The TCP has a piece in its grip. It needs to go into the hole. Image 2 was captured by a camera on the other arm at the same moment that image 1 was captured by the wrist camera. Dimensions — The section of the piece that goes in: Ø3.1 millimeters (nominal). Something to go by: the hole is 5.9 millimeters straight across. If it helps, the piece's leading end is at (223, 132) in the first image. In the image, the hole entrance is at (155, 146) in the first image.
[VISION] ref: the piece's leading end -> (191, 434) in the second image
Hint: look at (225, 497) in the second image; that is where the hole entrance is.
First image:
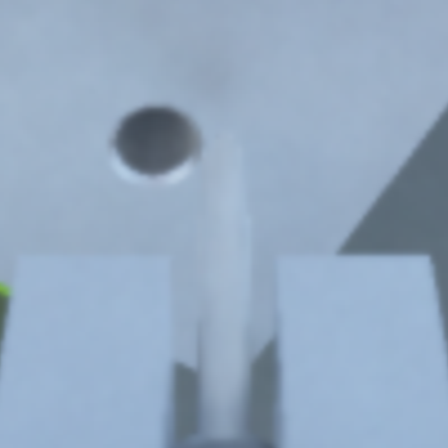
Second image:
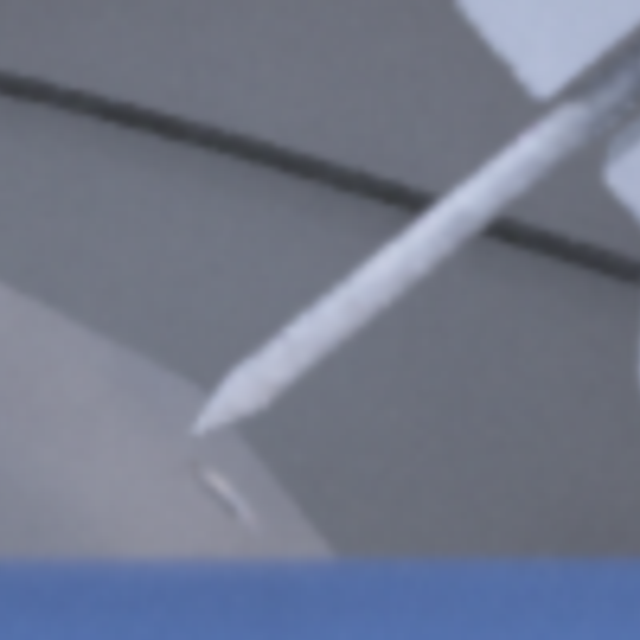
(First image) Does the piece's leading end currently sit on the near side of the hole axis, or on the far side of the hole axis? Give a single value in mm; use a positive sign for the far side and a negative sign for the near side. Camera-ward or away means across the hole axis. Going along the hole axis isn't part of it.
-1

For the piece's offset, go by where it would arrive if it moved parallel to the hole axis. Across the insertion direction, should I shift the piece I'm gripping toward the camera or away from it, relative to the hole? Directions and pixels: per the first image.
I should shift it away from the camera.

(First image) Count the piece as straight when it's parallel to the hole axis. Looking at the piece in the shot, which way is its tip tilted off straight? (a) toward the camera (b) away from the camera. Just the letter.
b

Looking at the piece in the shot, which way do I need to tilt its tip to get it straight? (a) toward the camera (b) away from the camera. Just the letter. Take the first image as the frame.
a
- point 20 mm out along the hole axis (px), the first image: (180, 304)
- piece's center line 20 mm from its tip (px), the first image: (223, 269)
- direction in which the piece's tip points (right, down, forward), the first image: [0.00, -0.43, 0.90]
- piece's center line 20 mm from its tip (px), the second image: (411, 255)
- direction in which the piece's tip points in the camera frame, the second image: [-0.74, 0.64, 0.19]
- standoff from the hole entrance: 2 mm
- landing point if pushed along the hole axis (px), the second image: (172, 453)
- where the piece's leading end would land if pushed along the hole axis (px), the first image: (221, 119)

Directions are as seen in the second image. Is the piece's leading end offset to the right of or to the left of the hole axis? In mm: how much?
left, 5 mm

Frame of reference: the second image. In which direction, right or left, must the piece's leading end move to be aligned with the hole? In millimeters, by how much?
right, 5 mm
